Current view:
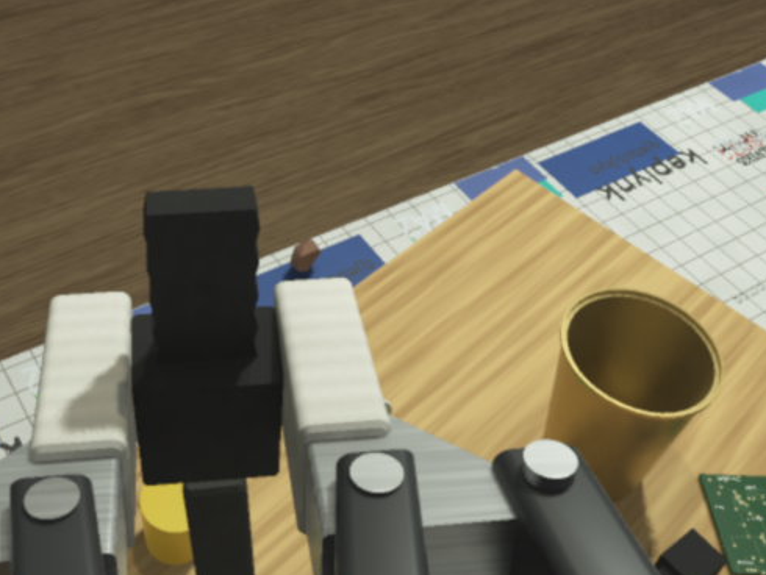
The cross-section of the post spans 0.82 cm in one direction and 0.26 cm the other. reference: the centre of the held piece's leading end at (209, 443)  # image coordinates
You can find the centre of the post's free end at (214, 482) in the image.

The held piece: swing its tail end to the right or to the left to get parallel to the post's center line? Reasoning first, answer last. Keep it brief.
Leading end at (209, 443)
30 mm back along its center line: (203, 277)
If it were straight, that would be at (187, 270)
The difference has a component of 14.3 px to the right
At about 10.29 px/mm, that's 14.3 / 10.29 = 1.4 mm
Its tail end leans asin(1.4 / 30) = 3° that way, so its leading end points to the left
Final answer: left

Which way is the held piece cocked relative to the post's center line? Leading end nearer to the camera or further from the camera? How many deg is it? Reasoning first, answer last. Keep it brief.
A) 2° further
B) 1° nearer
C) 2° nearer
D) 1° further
If it were straight, the held piece would be seen about 33° from end-on
It's seen about 31° from end-on
Its tail end leans 33 - 31 = 2° nearer to the camera, so its leading end points further from the camera
Final answer: A

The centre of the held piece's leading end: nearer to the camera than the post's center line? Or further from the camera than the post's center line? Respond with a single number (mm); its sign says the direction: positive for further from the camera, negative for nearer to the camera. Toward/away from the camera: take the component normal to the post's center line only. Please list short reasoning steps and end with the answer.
Leading end at (209, 443), post at (214, 482)
Gap along the axis ≈ 10.9 mm
Pushed straight on, it lands at (215, 493)
Its miss has a component of 11.1 px nearer to the camera
Scale that way ≈ 7.23 px/mm
Offset = 11.1 / 7.23 = 1.5 mm
Final answer: -1.5
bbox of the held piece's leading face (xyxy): [141, 402, 280, 488]
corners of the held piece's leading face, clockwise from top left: (141, 411), (271, 402), (280, 477), (142, 488)
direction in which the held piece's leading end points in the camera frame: [-0.02, 0.73, 0.69]
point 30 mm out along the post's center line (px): (195, 328)
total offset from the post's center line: 1.5 mm
